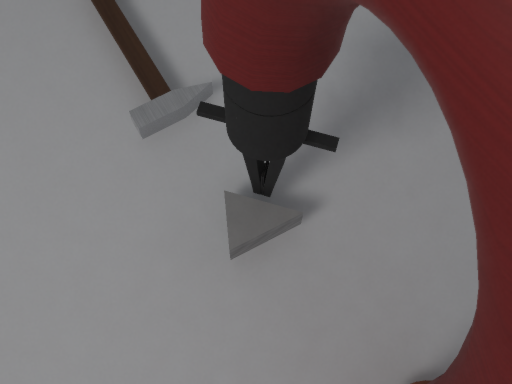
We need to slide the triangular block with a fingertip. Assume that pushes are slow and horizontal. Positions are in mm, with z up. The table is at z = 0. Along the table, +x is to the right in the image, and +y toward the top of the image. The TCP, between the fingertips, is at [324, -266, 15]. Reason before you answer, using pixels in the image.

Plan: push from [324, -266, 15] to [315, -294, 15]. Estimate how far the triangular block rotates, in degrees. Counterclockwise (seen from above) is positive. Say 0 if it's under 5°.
Center of mass: [252, 223]
Path: [264, 187] to [254, 216]
The line of the push goes through the center of mass.
That leaves almost no lever to turn it.
Answer: 0
